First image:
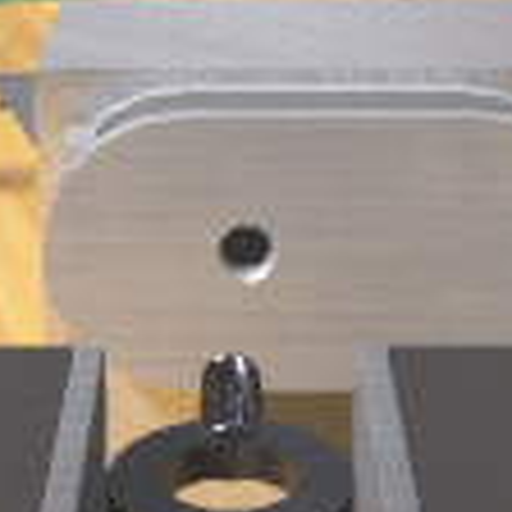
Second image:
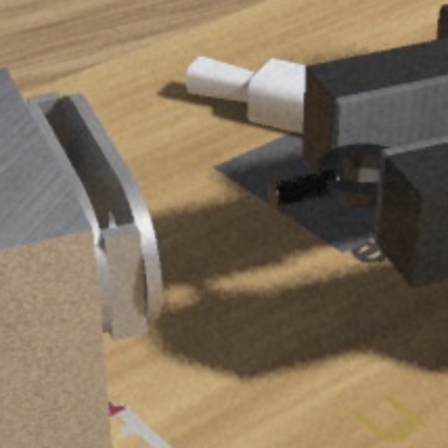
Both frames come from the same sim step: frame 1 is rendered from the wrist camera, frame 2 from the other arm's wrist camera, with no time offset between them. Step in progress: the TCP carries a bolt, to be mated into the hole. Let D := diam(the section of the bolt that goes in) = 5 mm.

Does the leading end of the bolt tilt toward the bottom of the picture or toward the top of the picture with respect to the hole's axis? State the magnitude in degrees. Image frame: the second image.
0°

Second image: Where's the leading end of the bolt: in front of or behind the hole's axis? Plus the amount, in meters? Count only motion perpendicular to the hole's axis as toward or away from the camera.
0.0011 m in front

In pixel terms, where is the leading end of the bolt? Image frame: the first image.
(231, 379)

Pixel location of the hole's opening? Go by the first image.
(246, 252)

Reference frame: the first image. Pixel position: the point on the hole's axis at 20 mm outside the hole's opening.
(248, 339)

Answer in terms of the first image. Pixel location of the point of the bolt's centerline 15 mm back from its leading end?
(231, 470)

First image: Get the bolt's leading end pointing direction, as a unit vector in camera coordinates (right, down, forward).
[0.00, -0.31, 0.95]

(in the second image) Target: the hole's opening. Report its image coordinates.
(126, 223)

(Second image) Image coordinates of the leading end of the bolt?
(272, 195)

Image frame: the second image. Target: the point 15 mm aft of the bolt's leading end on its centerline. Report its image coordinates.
(347, 178)

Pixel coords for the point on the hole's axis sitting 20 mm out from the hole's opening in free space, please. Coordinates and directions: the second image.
(230, 199)

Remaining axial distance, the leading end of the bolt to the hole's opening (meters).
0.0275 m

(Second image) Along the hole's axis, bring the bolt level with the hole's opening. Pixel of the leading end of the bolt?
(129, 228)

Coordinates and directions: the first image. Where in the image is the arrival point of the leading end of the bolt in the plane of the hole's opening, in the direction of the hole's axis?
(231, 254)
